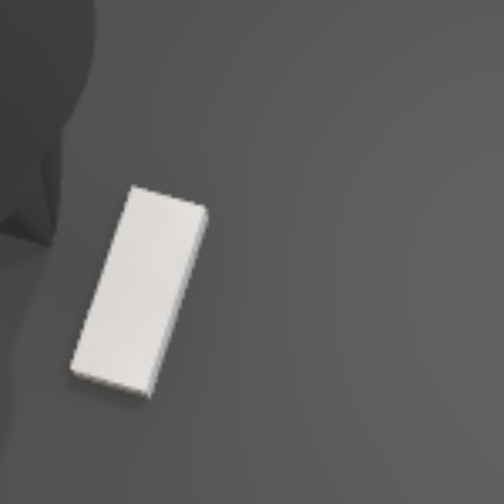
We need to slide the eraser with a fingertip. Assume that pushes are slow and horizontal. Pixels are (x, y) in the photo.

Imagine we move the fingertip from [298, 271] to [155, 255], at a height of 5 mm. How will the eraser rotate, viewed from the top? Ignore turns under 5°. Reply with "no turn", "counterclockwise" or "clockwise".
counterclockwise
